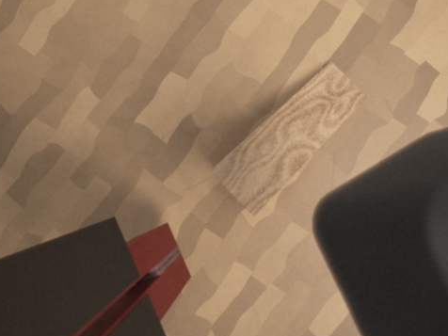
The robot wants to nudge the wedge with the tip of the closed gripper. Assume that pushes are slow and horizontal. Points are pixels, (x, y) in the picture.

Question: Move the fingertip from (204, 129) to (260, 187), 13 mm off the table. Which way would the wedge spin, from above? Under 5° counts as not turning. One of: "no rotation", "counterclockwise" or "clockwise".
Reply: counterclockwise
